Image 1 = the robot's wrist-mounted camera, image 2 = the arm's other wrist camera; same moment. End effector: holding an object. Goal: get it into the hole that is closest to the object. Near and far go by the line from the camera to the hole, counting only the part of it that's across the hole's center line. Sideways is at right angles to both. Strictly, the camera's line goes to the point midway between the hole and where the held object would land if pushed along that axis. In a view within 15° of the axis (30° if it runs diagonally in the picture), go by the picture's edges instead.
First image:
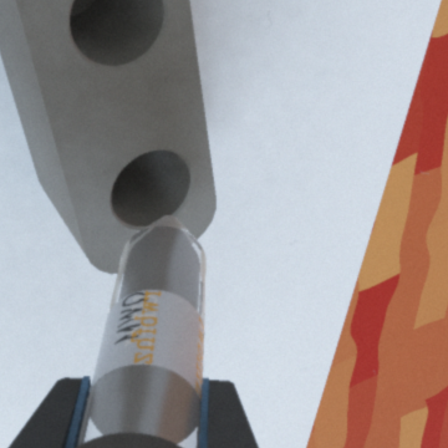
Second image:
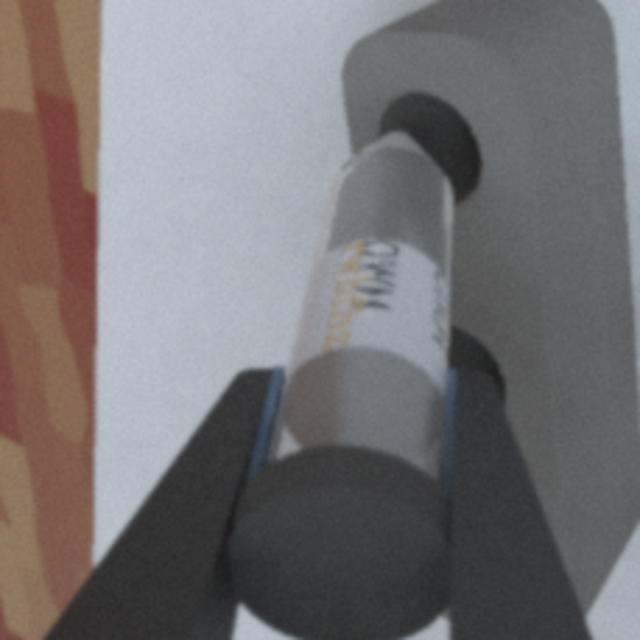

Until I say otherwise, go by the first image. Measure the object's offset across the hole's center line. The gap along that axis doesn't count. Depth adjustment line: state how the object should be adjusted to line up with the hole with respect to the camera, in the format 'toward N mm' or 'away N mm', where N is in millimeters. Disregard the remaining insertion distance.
toward 4.7 mm

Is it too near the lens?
No

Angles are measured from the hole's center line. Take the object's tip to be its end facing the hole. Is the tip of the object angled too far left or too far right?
Too far right

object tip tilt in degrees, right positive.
22

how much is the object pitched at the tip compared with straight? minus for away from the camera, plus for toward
-21°

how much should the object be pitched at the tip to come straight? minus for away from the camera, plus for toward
+21°
